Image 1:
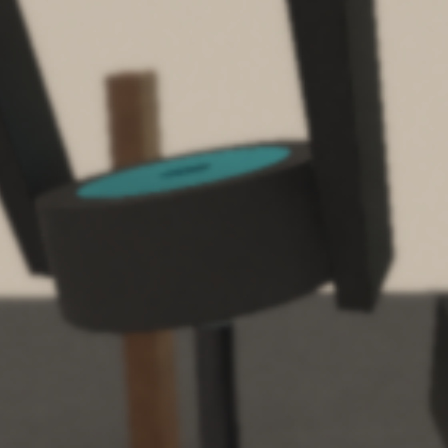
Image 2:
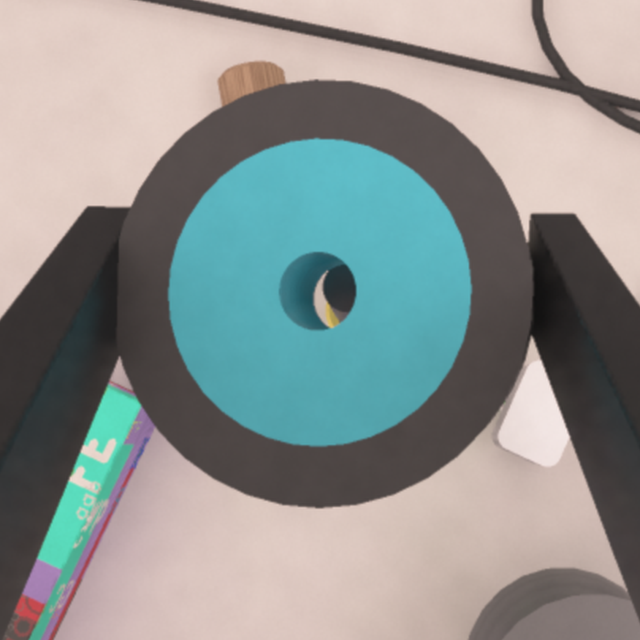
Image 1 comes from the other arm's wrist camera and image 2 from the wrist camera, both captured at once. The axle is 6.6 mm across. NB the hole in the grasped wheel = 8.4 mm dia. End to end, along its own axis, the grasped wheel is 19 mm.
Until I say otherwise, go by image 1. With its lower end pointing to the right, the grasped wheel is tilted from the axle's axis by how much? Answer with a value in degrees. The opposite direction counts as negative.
8

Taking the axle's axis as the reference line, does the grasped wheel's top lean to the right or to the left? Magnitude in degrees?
Left, 8°

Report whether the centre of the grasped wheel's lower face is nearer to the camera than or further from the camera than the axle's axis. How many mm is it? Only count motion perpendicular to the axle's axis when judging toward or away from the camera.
Nearer, 2 mm

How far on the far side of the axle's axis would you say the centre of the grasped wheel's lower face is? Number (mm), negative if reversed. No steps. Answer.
-2

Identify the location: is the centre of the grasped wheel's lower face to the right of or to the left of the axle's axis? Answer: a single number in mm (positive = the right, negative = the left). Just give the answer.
-1

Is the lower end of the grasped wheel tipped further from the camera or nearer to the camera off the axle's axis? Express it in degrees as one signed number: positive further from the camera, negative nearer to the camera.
1
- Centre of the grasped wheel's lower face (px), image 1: (207, 289)
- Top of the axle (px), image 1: (213, 322)
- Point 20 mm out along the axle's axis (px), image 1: (206, 196)
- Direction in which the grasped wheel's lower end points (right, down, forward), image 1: [0.18, 0.95, 0.27]
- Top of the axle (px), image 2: (348, 286)
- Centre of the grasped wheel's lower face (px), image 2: (347, 298)
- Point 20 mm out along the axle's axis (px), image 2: (339, 264)
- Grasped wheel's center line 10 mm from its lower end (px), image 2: (332, 294)
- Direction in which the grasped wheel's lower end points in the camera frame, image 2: [0.12, 0.07, 0.99]
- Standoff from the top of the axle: 6 mm
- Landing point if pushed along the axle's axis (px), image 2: (350, 303)
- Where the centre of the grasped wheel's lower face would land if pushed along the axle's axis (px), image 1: (209, 326)

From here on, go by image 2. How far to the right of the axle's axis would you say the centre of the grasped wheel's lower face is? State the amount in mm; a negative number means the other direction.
0
